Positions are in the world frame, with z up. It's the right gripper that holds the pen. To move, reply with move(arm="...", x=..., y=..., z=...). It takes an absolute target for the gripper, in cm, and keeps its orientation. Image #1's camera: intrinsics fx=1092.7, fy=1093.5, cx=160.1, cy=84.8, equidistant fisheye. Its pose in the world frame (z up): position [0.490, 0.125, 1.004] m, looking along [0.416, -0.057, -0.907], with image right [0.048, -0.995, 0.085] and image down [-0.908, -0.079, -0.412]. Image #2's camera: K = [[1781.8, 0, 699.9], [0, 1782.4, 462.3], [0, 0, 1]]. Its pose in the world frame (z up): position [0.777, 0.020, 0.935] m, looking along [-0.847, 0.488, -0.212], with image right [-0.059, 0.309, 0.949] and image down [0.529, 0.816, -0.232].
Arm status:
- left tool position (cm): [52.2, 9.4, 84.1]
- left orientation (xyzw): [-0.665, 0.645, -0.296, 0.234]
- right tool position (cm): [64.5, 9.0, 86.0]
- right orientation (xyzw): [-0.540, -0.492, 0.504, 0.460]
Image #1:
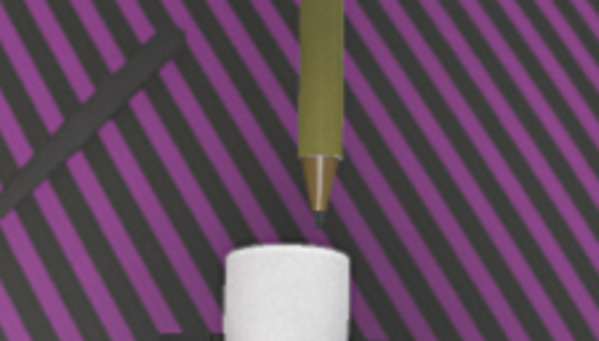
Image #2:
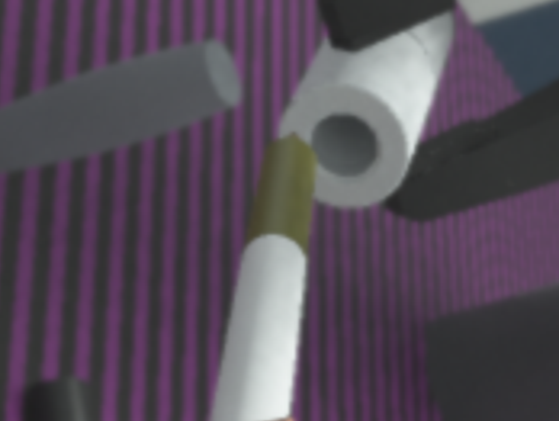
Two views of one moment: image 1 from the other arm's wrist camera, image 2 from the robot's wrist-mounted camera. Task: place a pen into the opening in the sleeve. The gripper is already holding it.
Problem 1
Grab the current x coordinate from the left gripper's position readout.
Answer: 52.2 cm
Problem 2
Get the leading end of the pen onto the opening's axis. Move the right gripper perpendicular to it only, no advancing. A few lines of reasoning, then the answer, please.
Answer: Now at [64.5, 9.0, 86.0]
Move by [0.0, 0.6, 0.4]
x: 64.5 + 0.0 = 64.5
y: 9.0 + 0.6 = 9.6
z: 86.0 + 0.4 = 86.4
Final answer: move(arm="right", x=64.5, y=9.6, z=86.4)
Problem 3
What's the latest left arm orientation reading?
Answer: [-0.665, 0.645, -0.296, 0.234]
